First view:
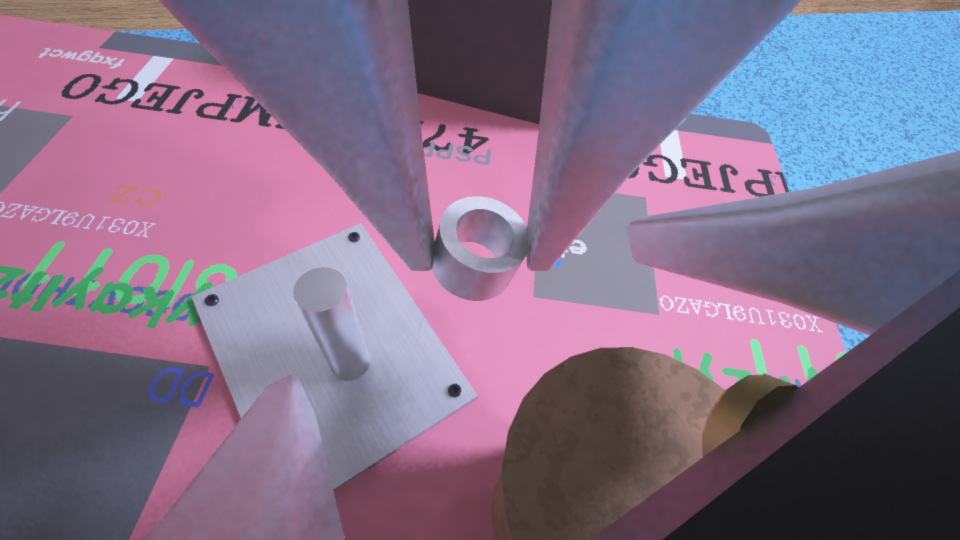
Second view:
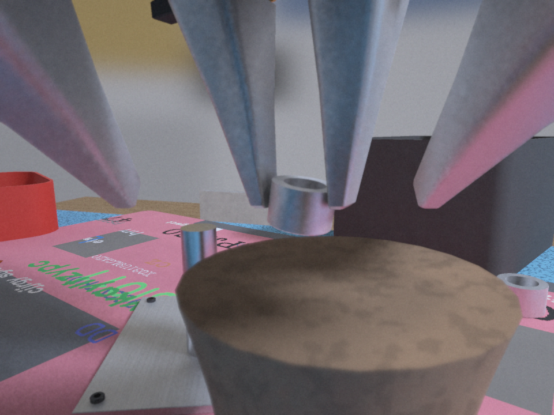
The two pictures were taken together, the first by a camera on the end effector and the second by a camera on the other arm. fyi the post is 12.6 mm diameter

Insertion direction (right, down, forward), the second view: [0.01, 0.98, 0.19]
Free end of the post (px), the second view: (198, 227)
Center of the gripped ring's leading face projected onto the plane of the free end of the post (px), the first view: (470, 273)
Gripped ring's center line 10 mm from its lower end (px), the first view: (481, 241)
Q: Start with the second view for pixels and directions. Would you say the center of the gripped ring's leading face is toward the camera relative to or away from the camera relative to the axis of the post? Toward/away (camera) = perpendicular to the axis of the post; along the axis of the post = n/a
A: Toward
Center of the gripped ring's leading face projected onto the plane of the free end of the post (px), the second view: (298, 235)
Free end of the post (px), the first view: (320, 288)
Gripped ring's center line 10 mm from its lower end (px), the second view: (303, 194)
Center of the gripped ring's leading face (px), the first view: (472, 264)
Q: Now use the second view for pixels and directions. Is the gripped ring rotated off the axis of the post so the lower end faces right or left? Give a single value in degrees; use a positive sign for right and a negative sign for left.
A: -7
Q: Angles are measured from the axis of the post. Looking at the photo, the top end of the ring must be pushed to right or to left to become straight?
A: left
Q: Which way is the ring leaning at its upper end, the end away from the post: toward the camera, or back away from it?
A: Toward the camera
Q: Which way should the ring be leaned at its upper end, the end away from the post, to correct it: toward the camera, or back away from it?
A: Back away from it
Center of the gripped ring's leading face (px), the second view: (298, 223)
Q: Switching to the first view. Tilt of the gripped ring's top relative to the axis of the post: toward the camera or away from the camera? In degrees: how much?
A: Toward, 3°
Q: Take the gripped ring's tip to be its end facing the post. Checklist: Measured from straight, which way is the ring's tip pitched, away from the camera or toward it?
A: The tip is pitched 3° away from the camera.
